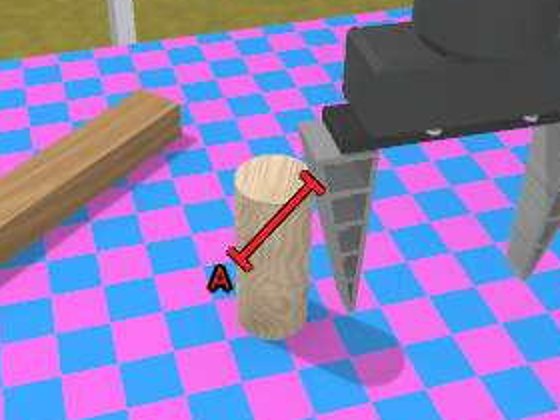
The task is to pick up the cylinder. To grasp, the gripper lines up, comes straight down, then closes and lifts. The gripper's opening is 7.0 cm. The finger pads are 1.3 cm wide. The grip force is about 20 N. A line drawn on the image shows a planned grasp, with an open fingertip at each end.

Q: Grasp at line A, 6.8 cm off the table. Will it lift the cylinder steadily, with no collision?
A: Yes
